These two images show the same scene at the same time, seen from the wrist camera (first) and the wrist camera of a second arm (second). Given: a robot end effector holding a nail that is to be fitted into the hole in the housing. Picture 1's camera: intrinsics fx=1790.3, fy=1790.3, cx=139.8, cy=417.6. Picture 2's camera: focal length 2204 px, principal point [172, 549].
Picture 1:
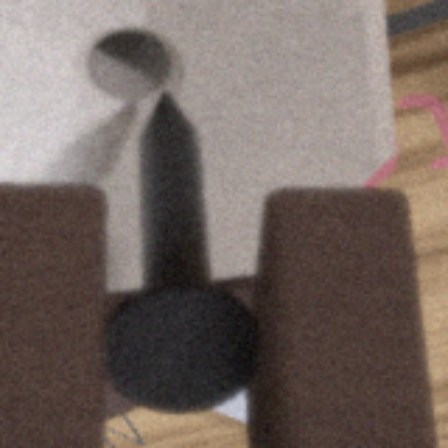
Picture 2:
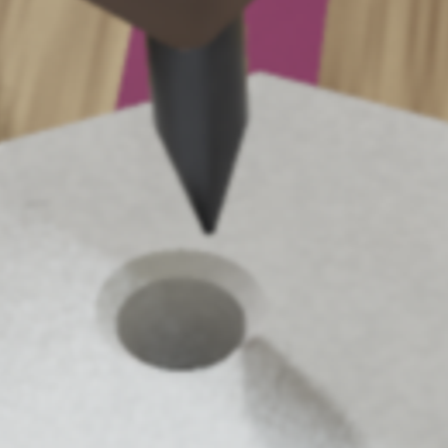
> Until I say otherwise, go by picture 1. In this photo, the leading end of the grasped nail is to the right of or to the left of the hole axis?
Right
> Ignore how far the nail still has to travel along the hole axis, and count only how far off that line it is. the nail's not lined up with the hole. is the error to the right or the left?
to the right
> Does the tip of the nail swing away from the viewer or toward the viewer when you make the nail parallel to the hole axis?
Toward
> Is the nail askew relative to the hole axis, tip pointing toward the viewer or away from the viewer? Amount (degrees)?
Away, 5°
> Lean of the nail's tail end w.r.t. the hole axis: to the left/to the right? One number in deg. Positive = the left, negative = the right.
-1
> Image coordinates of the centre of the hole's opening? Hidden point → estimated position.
[128, 73]
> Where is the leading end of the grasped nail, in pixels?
[166, 95]
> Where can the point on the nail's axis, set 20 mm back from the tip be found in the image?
[175, 250]
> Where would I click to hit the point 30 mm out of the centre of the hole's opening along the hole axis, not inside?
[128, 345]
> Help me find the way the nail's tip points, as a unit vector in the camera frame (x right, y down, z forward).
[-0.02, -0.66, 0.75]
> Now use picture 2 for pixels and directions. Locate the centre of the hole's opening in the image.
[181, 309]
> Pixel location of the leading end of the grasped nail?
[209, 231]
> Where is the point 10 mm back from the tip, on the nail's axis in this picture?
[197, 62]
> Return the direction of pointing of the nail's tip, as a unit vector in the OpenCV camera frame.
[0.07, 0.67, 0.74]
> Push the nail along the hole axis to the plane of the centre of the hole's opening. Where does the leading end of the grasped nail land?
[208, 274]
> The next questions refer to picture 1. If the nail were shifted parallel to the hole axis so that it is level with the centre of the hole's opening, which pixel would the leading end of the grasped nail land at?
[165, 72]
